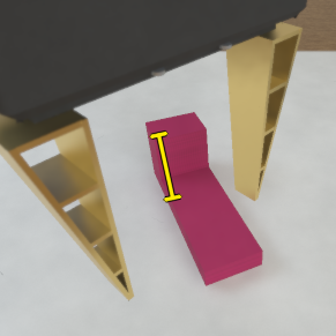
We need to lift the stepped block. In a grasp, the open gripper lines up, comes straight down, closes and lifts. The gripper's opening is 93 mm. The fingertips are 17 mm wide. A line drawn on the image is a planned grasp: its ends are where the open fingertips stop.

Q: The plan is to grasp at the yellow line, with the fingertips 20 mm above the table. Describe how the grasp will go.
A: It's held firmly, and lifts cleanly.
